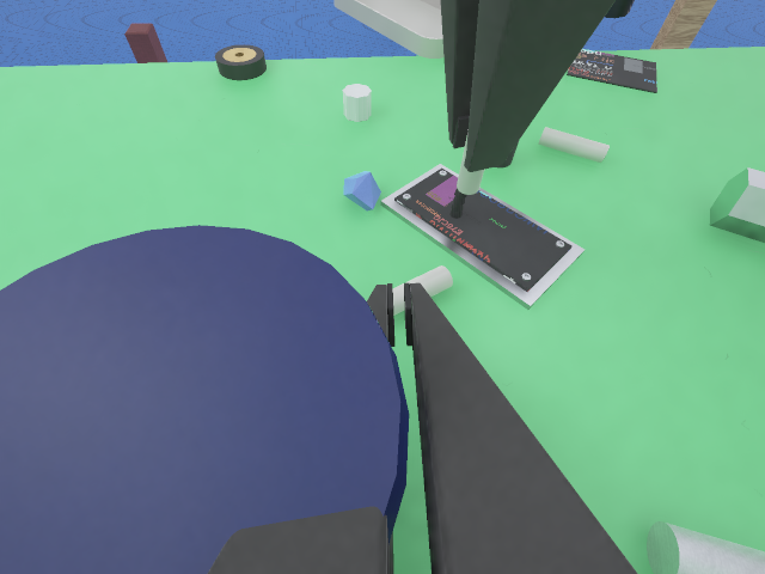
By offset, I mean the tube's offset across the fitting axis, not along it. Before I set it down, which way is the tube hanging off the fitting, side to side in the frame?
Right
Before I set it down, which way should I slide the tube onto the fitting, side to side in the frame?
Left
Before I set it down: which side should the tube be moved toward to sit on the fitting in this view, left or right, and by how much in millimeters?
Left, 3.1 millimeters
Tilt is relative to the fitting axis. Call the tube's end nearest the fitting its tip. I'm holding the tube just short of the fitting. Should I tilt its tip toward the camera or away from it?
Toward the camera.
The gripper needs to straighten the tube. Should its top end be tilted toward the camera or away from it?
away
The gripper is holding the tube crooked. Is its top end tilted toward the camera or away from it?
toward
